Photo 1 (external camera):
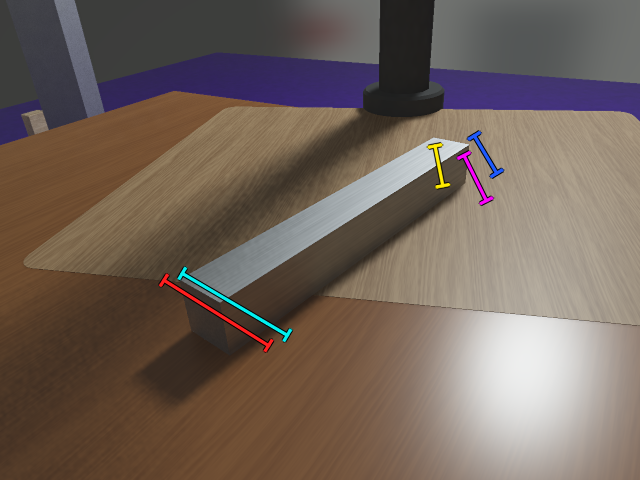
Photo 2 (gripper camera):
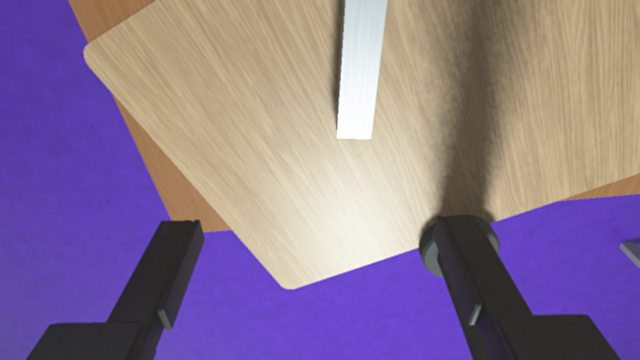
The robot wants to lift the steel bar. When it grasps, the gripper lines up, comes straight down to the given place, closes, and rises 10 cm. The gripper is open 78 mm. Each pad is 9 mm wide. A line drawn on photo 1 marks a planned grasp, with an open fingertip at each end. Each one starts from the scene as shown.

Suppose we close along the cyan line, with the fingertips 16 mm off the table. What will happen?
It swings in the fingers, since they grip too far from its center of mass.

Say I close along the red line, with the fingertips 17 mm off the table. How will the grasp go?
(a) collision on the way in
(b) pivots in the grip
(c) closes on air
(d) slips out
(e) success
b

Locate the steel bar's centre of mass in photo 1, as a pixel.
(357, 219)
